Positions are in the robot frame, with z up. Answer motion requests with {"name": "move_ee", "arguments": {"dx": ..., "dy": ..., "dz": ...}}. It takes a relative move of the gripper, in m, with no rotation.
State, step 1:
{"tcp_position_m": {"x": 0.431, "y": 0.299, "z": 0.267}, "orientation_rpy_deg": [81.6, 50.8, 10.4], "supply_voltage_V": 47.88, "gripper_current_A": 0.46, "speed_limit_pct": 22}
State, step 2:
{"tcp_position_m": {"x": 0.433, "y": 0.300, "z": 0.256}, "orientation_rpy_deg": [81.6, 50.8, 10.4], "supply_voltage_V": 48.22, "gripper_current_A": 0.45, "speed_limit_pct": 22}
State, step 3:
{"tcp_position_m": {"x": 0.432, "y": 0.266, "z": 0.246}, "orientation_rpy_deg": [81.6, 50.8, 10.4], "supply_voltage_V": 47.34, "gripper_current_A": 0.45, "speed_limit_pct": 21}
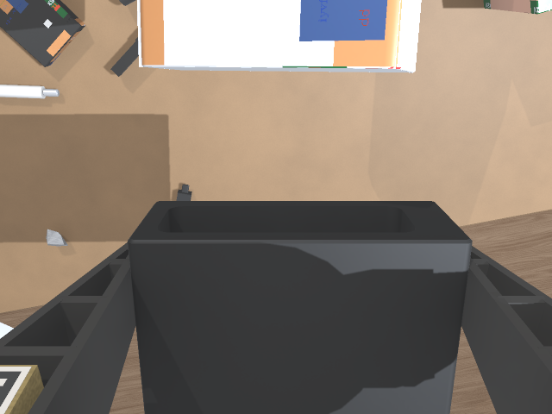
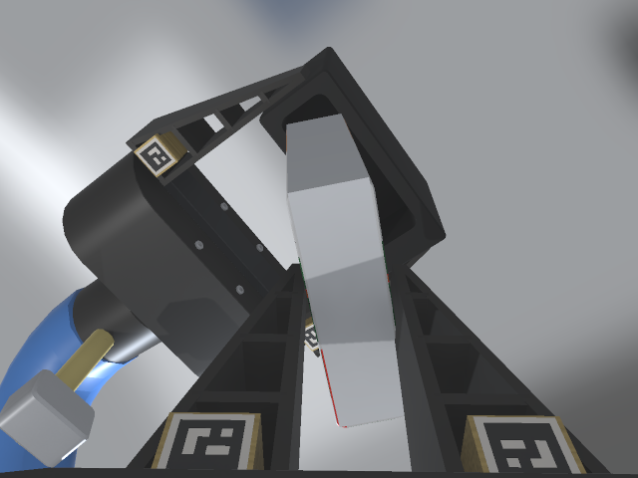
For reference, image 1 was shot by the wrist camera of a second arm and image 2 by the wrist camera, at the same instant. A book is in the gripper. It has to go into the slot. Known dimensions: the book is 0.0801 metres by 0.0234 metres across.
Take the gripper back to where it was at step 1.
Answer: {"name": "move_ee", "arguments": {"dx": -0.001, "dy": 0.033, "dz": 0.021}}
